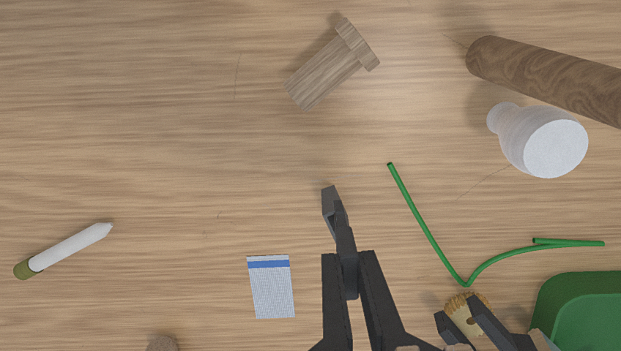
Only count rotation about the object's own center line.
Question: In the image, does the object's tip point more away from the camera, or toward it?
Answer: away
